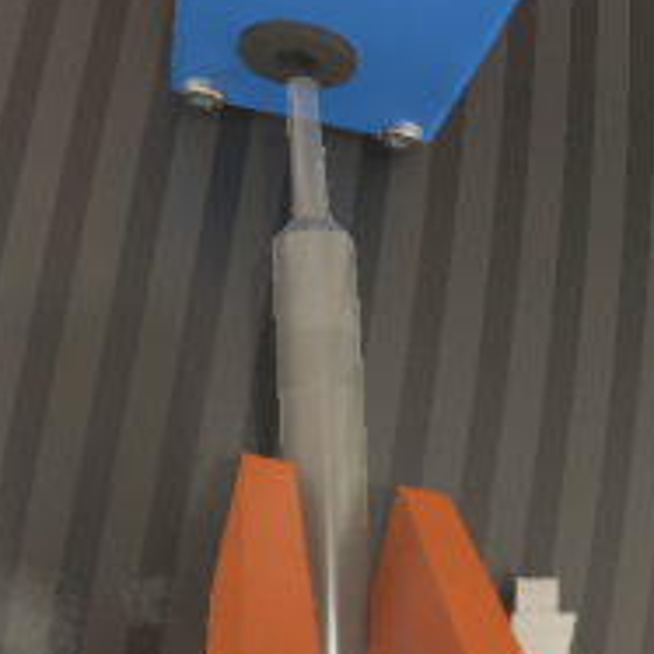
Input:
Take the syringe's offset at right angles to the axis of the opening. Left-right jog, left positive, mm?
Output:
1 mm
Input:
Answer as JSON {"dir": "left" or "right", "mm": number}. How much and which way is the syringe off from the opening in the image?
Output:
{"dir": "right", "mm": 1}
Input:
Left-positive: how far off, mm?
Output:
-1 mm
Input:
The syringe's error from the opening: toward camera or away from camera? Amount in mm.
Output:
Away from camera, 2 mm.
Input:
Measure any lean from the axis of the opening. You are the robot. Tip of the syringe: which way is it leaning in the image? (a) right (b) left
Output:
b
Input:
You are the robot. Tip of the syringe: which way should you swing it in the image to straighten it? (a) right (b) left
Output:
a
